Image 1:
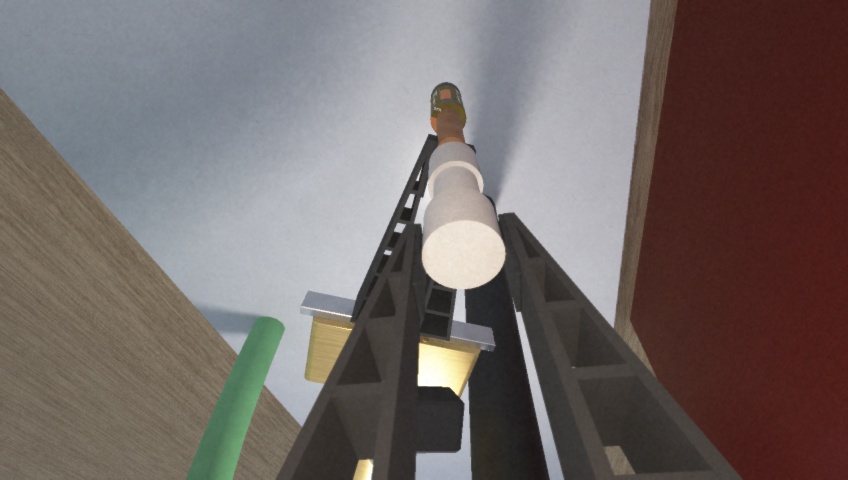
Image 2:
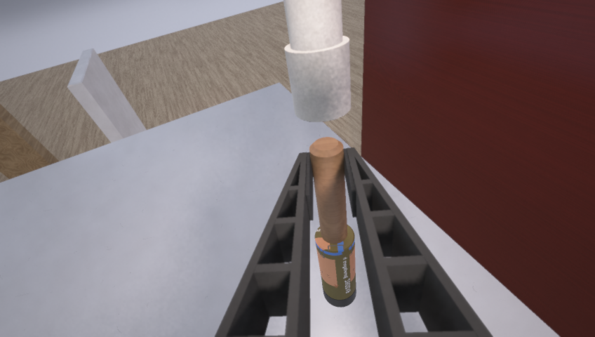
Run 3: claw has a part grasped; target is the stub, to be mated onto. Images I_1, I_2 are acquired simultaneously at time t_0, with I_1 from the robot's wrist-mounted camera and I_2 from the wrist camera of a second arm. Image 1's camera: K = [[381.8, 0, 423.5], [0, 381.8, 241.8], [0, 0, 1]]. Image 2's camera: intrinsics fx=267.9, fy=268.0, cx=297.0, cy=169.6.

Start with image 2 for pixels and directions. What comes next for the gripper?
It's lined up and straight, so push it straight on.
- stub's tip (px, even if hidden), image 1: [451, 153]
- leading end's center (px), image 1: [453, 165]
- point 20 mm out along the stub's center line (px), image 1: [453, 168]
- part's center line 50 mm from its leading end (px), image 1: [459, 220]
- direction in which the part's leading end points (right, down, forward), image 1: [0.02, -0.54, 0.84]
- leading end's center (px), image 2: [322, 109]
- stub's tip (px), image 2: [325, 143]
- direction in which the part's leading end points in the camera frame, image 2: [0.14, 0.79, 0.60]
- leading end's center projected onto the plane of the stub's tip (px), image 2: [325, 143]
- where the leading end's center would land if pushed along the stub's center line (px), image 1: [451, 153]
